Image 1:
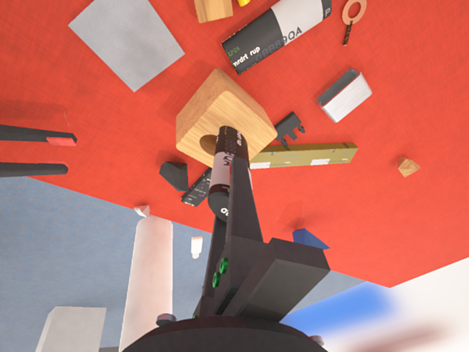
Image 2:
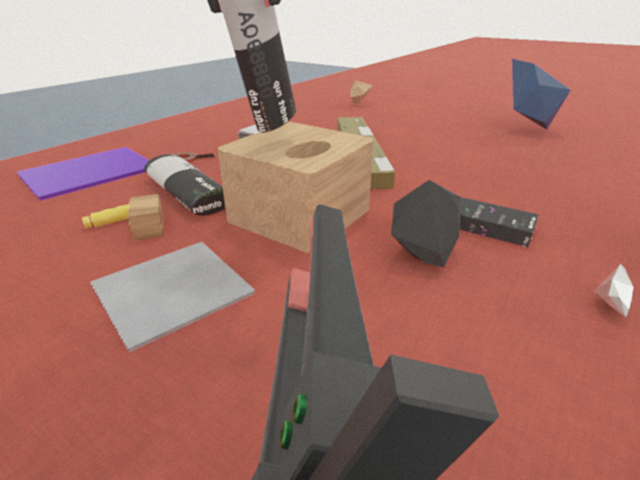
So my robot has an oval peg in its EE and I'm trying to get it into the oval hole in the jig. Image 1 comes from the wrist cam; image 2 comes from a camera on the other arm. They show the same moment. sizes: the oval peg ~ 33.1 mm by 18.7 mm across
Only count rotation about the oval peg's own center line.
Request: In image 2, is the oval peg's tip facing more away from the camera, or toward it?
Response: Away
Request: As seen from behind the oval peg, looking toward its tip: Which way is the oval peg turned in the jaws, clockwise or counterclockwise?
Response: Clockwise
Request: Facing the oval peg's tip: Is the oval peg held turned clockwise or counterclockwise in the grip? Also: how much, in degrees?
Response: 27° counterclockwise
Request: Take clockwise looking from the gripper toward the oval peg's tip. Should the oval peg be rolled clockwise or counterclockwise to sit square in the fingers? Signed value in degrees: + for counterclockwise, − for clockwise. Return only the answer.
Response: 27
